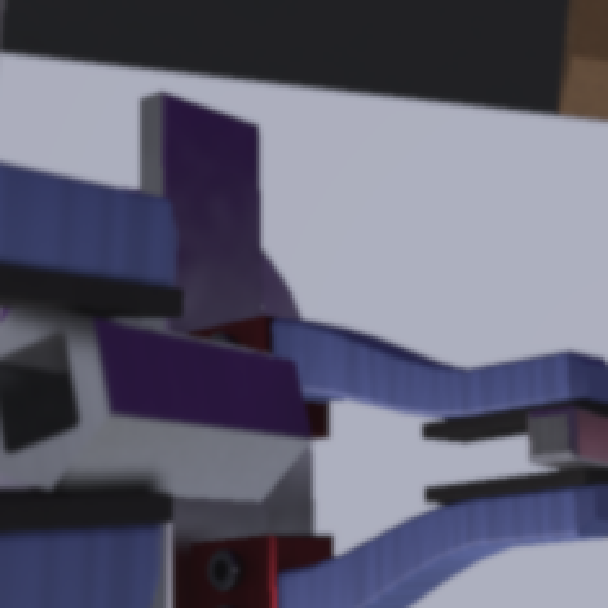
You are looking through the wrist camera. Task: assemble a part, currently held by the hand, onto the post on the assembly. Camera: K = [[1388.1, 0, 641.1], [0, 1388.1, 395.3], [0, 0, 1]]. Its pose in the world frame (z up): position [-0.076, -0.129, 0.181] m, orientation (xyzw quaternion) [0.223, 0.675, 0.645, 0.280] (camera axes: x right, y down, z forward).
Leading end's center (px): (248,422)
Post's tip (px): (549,434)
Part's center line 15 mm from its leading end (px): (112,404)
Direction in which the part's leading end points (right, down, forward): [0.38, 0.10, 0.92]
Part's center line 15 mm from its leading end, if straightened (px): (122,400)
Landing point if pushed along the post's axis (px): (523,470)
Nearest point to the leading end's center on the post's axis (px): (284,369)
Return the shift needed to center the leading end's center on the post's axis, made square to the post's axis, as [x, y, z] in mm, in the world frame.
[-2.4, 1.4, -4.5]
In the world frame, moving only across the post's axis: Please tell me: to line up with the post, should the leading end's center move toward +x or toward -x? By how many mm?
2.4 mm -x
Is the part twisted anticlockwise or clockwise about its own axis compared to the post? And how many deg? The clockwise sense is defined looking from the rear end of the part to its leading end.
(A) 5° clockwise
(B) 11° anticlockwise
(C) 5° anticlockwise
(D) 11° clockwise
B
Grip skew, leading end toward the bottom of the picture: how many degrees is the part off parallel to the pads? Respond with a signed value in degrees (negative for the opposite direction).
4
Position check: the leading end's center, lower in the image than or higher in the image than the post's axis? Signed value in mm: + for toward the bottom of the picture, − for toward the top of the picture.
4.8
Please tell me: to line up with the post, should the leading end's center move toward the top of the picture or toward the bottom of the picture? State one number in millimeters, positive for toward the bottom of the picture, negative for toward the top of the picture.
-4.8
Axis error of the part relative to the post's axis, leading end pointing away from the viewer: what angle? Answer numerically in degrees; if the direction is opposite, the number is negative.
-3
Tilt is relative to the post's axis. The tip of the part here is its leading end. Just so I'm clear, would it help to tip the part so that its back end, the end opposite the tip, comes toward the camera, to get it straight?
Yes
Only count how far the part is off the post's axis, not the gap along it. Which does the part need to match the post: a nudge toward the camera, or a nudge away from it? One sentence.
It needs a nudge toward the camera.
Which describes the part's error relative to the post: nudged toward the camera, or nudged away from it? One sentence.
It's nudged away from the camera.
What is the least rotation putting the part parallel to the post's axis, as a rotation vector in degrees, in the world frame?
[1, 0, -3]
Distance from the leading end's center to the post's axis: 5.3 mm
